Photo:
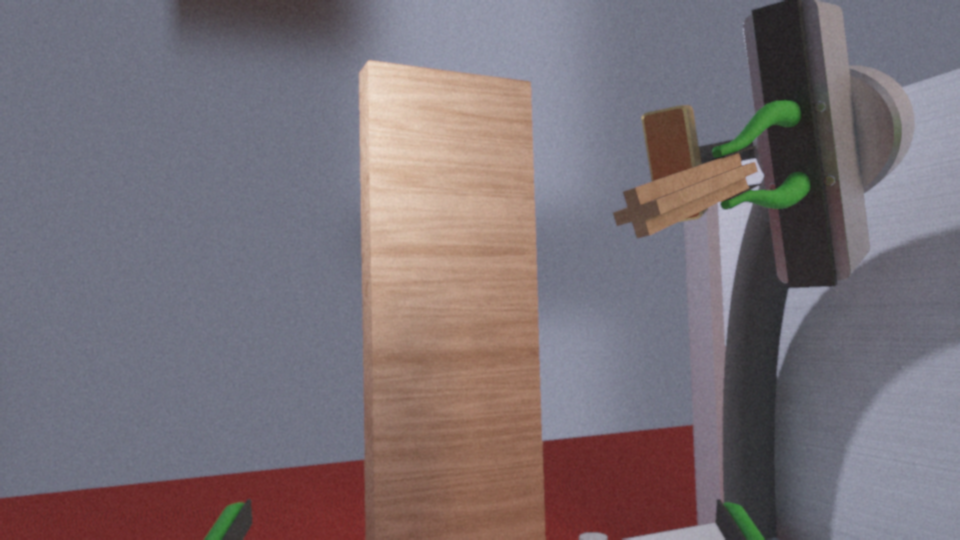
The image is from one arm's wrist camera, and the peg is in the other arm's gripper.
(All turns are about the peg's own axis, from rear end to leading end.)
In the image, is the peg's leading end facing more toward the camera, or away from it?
Toward
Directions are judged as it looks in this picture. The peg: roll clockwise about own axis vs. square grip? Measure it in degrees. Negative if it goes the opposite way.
-8
